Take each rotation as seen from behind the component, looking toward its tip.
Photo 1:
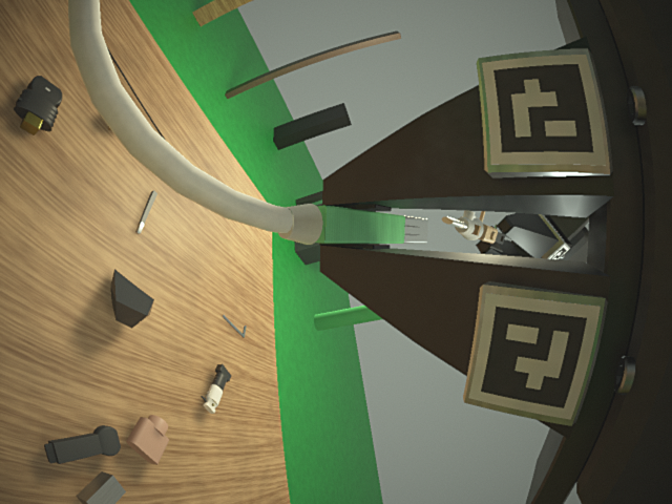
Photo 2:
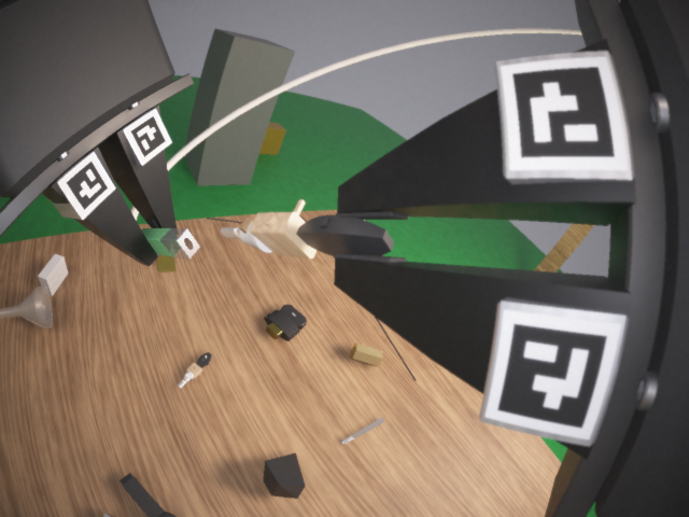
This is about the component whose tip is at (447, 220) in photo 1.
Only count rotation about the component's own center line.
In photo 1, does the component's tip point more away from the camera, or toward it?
toward
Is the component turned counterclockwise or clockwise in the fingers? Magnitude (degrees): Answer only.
clockwise, 31°
